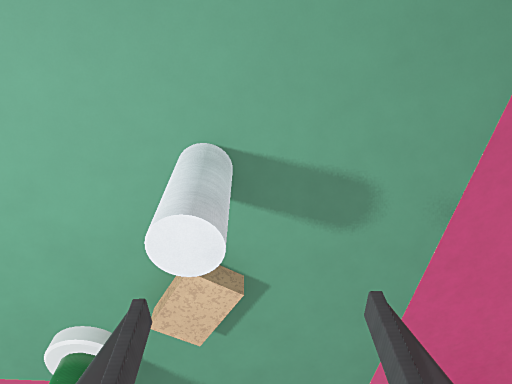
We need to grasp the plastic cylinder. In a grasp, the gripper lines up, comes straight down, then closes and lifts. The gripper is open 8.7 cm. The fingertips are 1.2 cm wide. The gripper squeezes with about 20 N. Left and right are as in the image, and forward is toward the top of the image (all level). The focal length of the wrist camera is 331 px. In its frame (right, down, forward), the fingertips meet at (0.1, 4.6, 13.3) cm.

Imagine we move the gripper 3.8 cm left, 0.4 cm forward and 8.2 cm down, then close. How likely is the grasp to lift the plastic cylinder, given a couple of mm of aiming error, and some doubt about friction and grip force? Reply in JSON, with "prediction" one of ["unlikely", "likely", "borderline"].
{"prediction": "borderline"}
